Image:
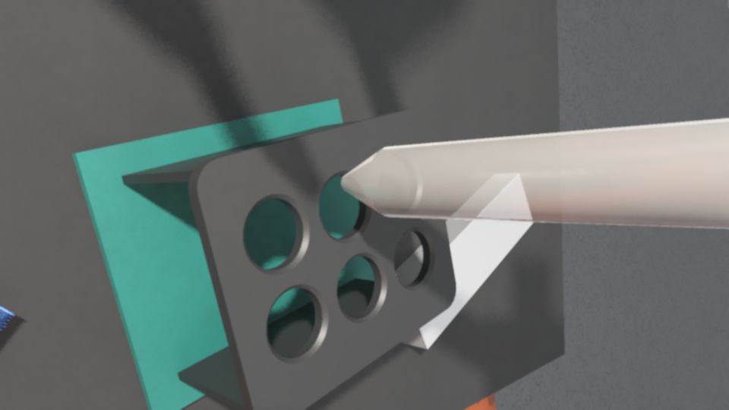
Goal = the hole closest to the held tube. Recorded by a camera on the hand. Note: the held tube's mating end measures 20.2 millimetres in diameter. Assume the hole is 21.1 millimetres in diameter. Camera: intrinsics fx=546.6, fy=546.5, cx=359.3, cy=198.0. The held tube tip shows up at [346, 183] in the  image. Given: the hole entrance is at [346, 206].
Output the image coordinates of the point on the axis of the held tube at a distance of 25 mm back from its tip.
[409, 181]
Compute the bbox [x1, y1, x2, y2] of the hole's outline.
[321, 174, 368, 239]
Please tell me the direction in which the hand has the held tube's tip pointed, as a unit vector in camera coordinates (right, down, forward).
[-0.72, 0.00, 0.70]
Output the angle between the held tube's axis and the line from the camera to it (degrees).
45
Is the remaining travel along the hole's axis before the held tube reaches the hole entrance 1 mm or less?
no
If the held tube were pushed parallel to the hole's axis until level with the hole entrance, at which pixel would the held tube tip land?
[333, 183]
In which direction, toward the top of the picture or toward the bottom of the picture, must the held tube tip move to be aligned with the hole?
down
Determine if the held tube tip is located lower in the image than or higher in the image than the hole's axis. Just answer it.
higher
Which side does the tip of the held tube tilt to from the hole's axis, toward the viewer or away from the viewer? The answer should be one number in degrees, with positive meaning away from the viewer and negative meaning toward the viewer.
-2
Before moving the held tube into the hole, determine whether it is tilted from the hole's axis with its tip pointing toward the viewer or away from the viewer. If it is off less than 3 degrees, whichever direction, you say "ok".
ok
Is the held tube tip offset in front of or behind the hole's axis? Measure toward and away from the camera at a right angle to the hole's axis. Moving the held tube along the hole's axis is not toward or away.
in front
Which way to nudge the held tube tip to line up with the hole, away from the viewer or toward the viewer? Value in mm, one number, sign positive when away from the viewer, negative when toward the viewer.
6
